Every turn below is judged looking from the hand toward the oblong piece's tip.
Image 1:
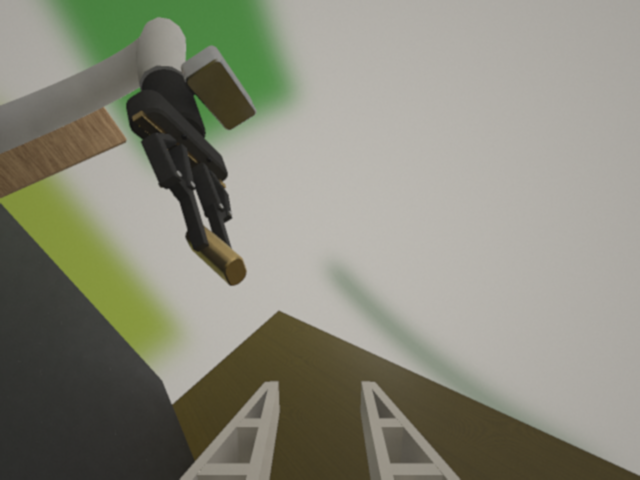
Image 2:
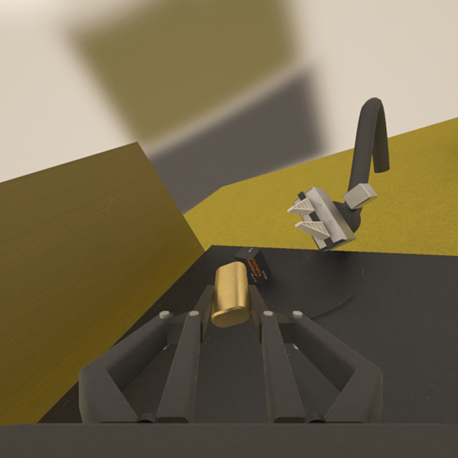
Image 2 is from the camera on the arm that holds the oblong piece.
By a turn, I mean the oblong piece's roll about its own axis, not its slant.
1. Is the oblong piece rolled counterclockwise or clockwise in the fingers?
counterclockwise

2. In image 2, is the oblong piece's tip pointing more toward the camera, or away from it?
away
